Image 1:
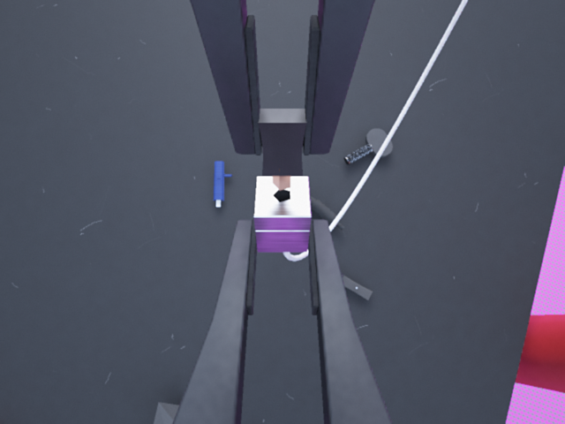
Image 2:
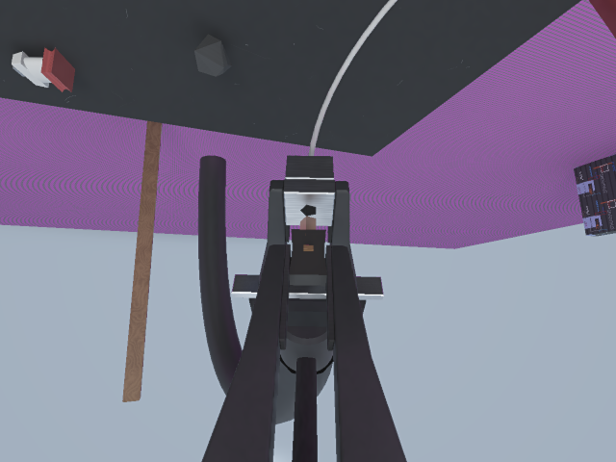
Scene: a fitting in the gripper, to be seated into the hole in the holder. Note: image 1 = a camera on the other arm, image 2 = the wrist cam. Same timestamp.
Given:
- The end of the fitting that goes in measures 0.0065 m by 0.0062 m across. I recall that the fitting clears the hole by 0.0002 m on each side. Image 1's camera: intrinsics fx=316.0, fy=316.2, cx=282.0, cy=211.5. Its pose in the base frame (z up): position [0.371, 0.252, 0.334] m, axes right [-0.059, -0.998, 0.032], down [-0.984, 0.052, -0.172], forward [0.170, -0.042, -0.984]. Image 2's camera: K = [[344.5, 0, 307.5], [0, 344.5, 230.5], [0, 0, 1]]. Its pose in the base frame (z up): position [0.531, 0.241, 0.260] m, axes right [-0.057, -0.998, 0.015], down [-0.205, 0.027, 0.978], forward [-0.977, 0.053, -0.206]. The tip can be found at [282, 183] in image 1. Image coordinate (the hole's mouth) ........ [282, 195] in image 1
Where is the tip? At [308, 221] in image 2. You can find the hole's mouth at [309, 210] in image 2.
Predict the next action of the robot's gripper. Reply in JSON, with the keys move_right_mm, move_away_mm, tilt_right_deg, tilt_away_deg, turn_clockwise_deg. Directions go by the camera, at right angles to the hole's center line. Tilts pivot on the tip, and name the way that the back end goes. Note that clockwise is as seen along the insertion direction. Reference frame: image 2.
{"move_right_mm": 0.0, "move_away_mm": 0.0, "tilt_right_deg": 0, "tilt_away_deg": 0, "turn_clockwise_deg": 0}
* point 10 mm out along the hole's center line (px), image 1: [282, 175]
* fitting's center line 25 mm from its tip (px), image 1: [282, 122]
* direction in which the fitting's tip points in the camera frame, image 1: [0.00, 0.62, 0.78]
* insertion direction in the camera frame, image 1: [0.00, 0.62, 0.78]
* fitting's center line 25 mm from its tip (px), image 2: [307, 274]
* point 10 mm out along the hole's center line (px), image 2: [308, 229]
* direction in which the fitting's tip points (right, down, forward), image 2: [0.01, -0.76, 0.65]
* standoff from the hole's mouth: 6 mm
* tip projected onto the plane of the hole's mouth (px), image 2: [309, 210]
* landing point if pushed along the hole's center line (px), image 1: [282, 195]
